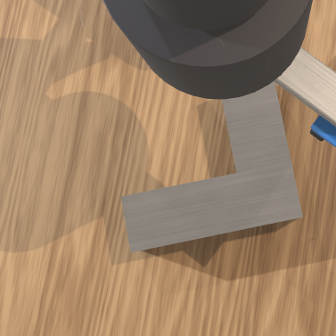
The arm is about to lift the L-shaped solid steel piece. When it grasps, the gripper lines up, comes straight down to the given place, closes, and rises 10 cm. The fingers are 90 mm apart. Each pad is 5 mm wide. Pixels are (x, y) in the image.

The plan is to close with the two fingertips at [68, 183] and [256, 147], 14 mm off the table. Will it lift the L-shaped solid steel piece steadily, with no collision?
No.
